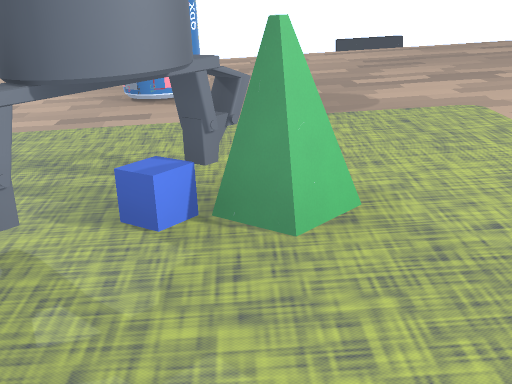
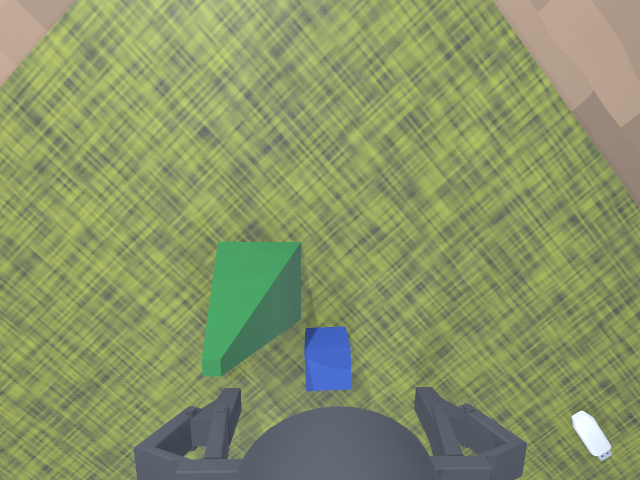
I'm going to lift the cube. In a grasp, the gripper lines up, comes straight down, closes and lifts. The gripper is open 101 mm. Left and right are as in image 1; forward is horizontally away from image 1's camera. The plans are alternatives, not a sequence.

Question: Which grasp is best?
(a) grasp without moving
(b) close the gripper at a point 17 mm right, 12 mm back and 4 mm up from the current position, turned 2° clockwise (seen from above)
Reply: (b)

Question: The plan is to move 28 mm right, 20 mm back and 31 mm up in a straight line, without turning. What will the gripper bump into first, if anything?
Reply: Nothing

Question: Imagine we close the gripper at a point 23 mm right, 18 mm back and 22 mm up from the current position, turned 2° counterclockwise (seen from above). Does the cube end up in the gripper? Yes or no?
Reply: No

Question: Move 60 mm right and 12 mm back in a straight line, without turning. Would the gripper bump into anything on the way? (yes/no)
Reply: yes
